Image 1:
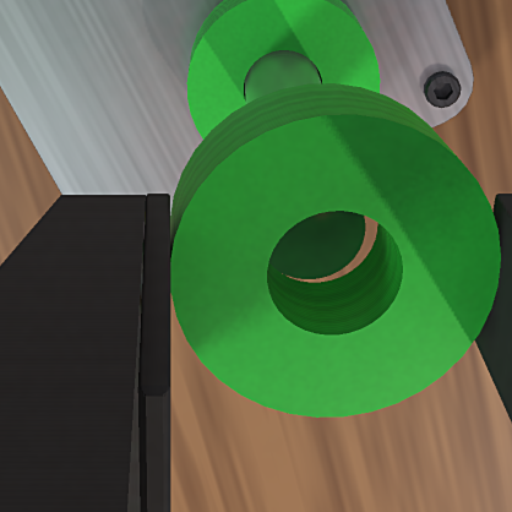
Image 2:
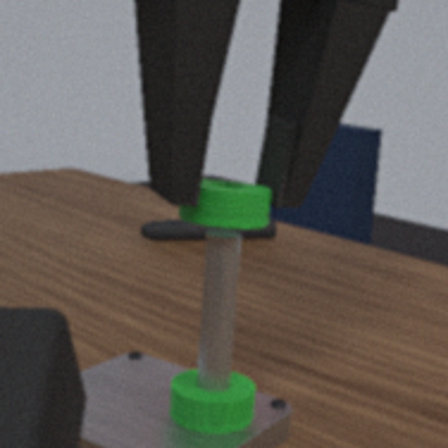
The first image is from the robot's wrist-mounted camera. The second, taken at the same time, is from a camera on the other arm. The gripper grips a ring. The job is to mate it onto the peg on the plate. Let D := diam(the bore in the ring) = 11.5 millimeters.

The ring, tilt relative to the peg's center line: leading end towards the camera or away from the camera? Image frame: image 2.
Towards
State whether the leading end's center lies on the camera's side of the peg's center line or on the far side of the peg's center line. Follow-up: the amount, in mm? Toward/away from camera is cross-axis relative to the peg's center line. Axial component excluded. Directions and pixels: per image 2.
Far side, 1.8 mm
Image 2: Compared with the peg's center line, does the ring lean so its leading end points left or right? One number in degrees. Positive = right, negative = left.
-2
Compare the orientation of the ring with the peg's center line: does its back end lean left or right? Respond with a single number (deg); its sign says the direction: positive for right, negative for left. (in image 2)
2
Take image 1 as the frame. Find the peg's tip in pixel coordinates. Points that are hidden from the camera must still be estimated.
[309, 229]
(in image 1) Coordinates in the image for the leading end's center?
[317, 227]
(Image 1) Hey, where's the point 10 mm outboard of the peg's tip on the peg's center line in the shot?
[317, 273]
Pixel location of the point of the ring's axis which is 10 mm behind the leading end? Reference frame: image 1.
[332, 269]
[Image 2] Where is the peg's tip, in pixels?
[224, 233]
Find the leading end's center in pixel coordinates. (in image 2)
[222, 220]
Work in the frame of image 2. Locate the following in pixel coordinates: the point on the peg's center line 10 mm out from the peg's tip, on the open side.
[226, 202]
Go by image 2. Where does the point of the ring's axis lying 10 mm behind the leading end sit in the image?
[225, 189]
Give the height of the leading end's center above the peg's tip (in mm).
3.8 mm
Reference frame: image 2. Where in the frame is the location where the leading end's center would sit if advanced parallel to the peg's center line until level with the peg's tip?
[221, 232]
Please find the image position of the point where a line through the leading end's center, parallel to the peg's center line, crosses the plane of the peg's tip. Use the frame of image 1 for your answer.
[313, 211]
